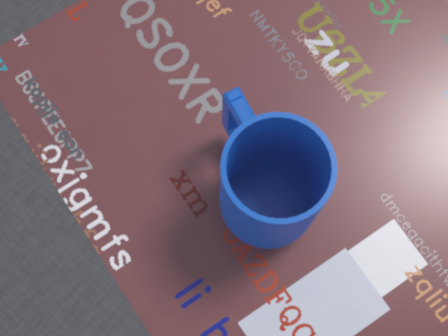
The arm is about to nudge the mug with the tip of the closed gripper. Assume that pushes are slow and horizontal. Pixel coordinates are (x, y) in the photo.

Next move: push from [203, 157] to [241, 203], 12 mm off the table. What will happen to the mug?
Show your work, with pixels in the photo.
In the photo, it goes mostly down.
The center of mass is at [267, 180]. Projected to the push's height, it's at [265, 189].
The push's line passes left of the center of mass.
Pushing down, left of the center of mass, turns it counterclockwise.
Answer: It slides, and turns counterclockwise by about 30° (seen from above).
